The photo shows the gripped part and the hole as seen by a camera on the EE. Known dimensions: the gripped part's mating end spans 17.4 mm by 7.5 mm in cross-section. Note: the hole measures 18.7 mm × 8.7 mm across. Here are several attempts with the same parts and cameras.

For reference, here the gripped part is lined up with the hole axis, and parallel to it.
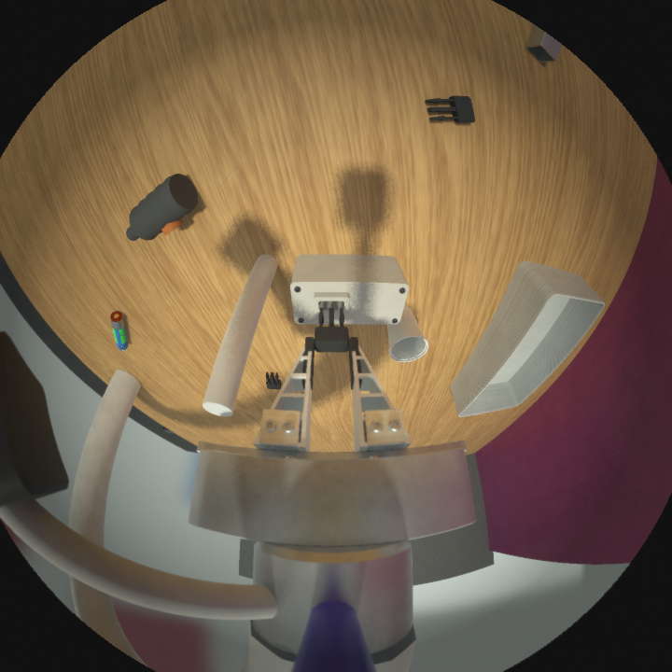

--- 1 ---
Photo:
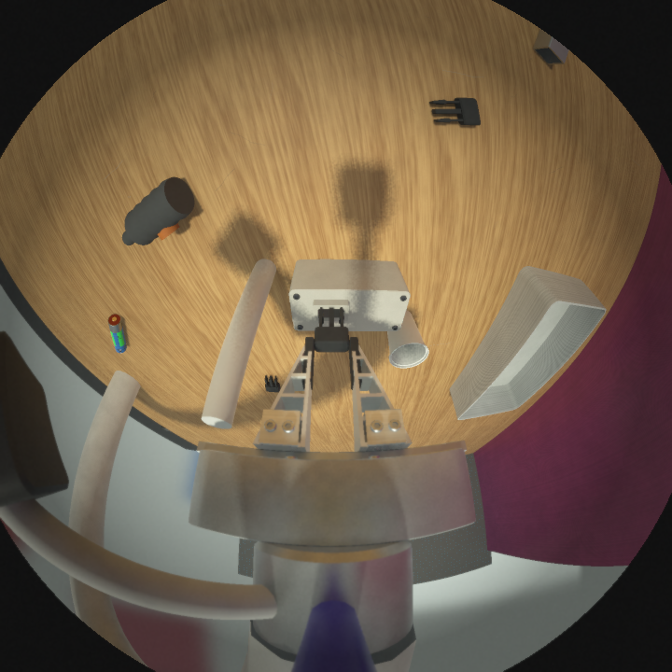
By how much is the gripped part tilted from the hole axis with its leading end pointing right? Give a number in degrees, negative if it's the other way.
0

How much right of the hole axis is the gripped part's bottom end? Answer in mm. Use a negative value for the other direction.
0.2

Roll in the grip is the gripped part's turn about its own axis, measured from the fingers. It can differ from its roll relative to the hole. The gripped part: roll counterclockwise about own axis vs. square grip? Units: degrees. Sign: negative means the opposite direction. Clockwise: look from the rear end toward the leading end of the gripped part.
0

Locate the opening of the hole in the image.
(331, 313)
